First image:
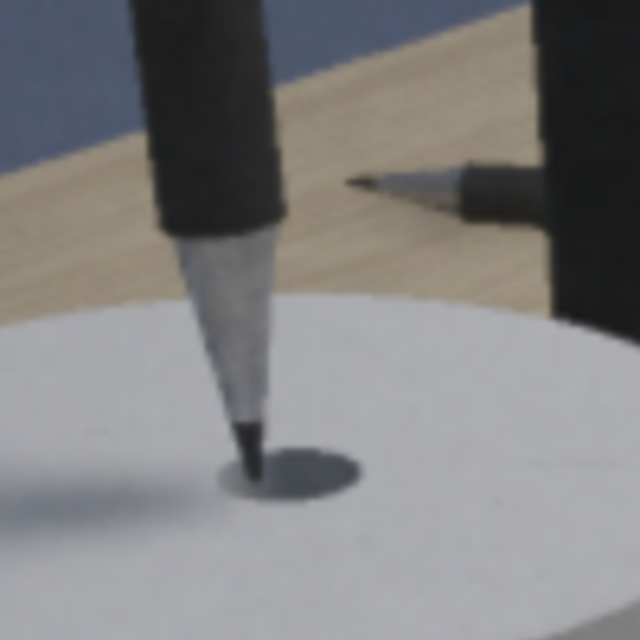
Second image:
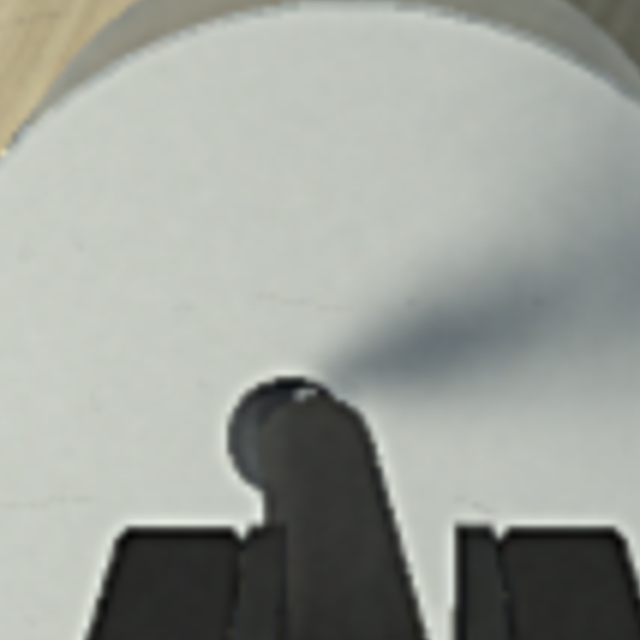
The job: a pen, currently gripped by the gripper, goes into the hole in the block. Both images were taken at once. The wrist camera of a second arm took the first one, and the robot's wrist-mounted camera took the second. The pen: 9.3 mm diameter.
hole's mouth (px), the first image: (289, 474)
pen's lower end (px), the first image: (254, 480)
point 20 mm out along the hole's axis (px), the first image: (275, 218)
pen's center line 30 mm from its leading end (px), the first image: (206, 85)
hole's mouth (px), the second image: (289, 438)
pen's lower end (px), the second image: (304, 391)
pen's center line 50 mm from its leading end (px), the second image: (338, 567)
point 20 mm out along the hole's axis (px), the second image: (284, 504)
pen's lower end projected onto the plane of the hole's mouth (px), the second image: (304, 388)
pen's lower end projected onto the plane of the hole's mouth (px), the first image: (255, 495)

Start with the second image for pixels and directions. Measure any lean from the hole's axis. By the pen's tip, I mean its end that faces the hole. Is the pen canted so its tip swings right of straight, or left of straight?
Left

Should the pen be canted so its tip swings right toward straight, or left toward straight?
Right

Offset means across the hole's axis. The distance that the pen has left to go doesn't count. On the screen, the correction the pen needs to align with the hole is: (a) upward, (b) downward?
(b) downward
